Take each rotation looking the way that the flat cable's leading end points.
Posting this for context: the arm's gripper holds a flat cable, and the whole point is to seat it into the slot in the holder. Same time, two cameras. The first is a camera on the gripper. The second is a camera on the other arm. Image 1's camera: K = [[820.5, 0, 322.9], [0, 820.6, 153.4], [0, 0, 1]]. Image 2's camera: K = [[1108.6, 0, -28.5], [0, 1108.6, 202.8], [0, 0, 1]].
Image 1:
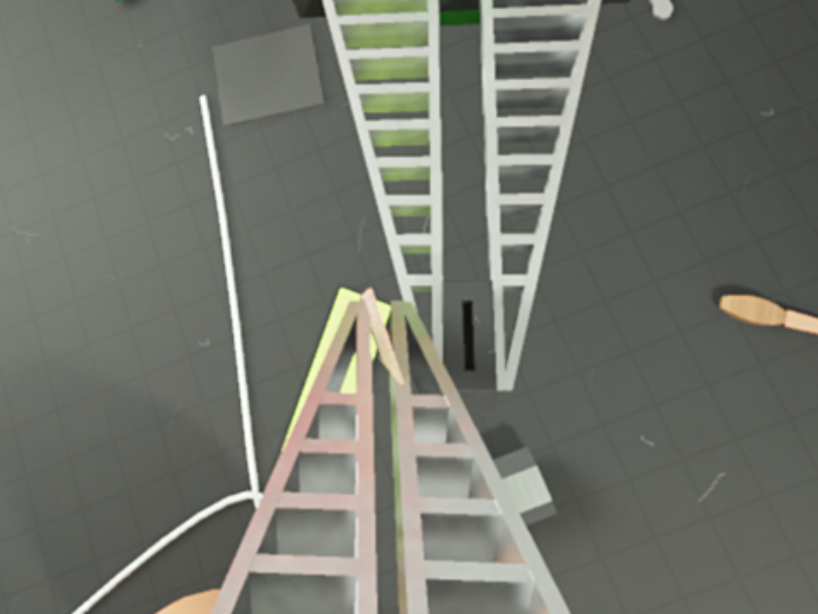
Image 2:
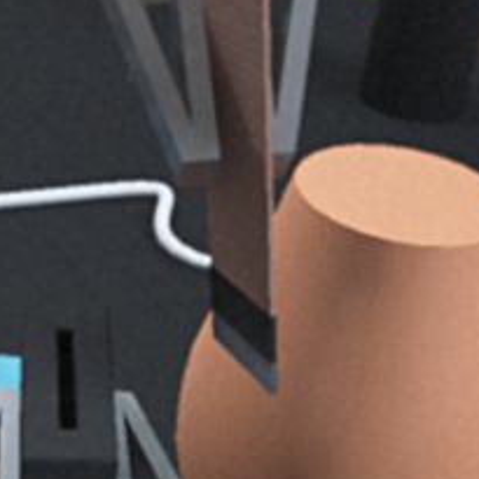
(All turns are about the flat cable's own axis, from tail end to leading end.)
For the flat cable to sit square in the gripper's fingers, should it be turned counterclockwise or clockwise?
Clockwise
